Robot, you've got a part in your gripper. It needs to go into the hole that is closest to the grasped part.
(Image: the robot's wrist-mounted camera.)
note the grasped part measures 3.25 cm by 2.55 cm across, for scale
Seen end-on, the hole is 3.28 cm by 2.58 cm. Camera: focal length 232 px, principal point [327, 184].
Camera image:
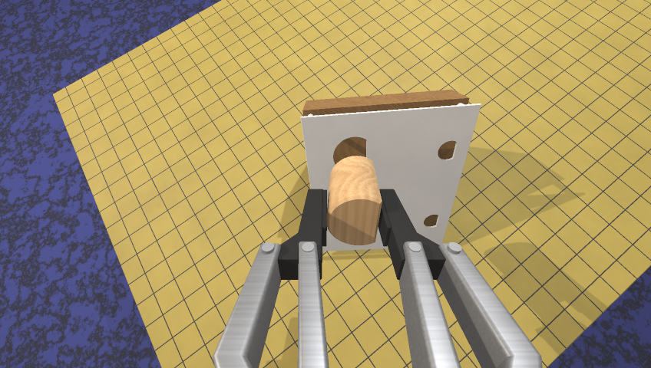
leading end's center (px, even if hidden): [355, 178]
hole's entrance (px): [354, 156]
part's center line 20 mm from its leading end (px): [357, 196]
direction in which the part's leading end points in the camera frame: [0.05, -0.55, 0.83]
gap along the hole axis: 37.5 mm
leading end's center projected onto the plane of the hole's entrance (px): [351, 152]
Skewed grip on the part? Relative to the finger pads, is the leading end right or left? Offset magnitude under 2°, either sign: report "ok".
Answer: right
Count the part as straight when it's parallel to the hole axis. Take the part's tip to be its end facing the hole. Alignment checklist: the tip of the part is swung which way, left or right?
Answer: right
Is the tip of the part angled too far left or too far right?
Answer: Too far right
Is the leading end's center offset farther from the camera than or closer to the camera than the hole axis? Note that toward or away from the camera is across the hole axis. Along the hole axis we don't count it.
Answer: closer
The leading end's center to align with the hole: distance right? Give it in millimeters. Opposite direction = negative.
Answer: 1.8
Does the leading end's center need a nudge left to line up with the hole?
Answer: no
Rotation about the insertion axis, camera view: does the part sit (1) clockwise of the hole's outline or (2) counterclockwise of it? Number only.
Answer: 1
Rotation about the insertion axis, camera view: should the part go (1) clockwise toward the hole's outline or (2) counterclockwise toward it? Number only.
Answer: 2
